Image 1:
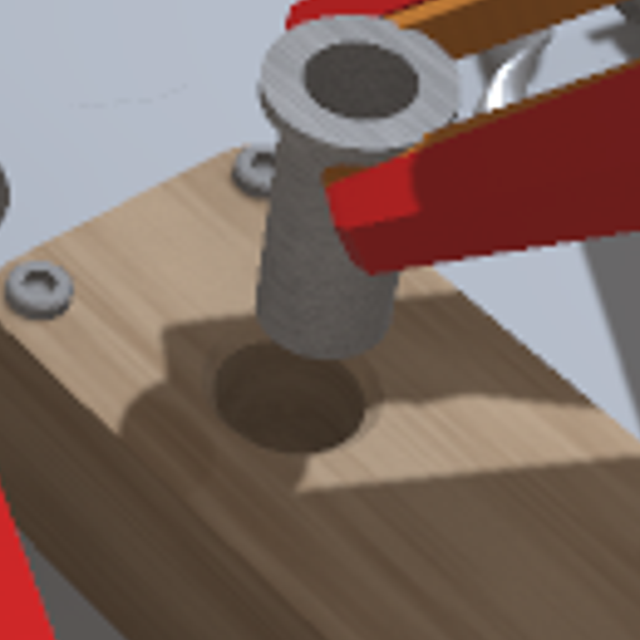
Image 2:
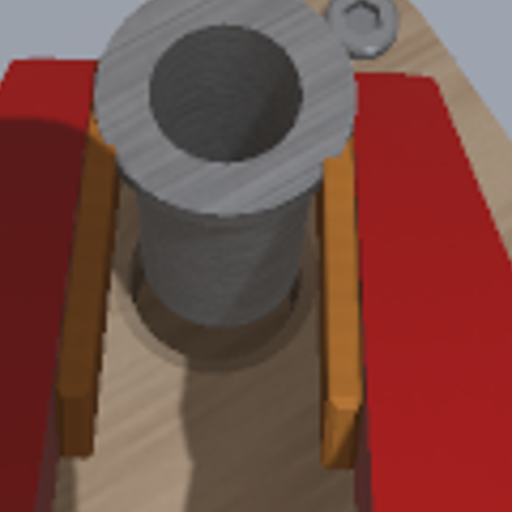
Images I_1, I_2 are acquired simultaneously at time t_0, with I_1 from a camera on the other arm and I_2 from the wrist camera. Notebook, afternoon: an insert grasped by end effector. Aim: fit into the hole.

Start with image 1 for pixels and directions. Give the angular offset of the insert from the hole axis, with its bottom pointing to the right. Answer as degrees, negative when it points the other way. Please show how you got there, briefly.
Bottom at (322, 309)
20 mm back along its center line: (347, 158)
If it were straight, that would be at (361, 157)
The difference has a component of 12.8 px to the left
At about 11.29 px/mm, that's 12.8 / 11.29 = 1.1 mm
Its rear end leans asin(1.1 / 20) = 3° that way, so its bottom points to the right
=> 3
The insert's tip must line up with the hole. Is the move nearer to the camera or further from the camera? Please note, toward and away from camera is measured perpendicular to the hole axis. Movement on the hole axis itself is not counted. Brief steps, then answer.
Image 1: bottom at (322, 309), hole at (291, 386)
Image 2: bottom at (221, 250), hole at (215, 271)
Let g be the gap along the axis, d the offset away from image 1's camera, and s the offset to the right in image 1
s ≈ 1.1 mm
In image 1 it looks 7.8 mm out along the axis: 0.69 g + 0.73 d = 7.8
In image 2 it looks 0.4 mm across the axis (right is positive): 0.94 d - 0.34 s = 0.4
Solving: g = 10.4 mm, d = 0.8 mm
=> Nearer
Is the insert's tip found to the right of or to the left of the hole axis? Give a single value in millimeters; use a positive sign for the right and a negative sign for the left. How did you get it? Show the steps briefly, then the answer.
Bottom at (322, 309), hole at (291, 386)
Gap along the axis ≈ 10.5 mm
Pushed straight in, it lands at (304, 383)
Its miss has a component of 11.1 px to the right
Scale that way ≈ 10.4 px/mm
Offset = 11.1 / 10.4 = 1.1 mm
=> 1.1
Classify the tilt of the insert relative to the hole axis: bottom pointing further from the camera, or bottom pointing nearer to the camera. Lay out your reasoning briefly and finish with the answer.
If it were straight, the insert would be seen about 45° from end-on
It's seen about 43° from end-on
Its rear end leans 45 - 43 = 2° nearer to the camera, so its bottom points further from the camera
=> Further
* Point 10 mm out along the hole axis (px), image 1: (309, 316)
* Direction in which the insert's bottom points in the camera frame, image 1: [0.03, 0.68, 0.73]
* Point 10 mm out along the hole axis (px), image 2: (216, 236)
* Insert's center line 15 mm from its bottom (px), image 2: (223, 178)
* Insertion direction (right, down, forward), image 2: [-0.02, 0.40, 0.92]
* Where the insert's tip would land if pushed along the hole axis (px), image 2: (219, 286)
